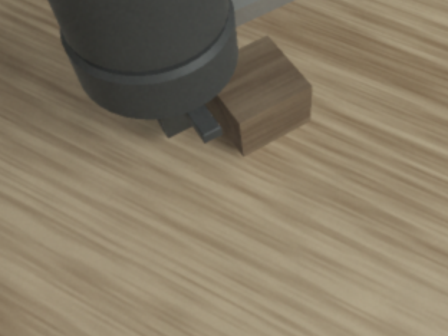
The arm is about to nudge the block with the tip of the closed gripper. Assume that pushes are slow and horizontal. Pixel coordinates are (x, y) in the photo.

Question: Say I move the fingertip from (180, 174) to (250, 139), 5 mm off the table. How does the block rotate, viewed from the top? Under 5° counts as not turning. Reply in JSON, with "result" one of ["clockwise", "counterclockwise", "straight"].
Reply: {"result": "counterclockwise"}
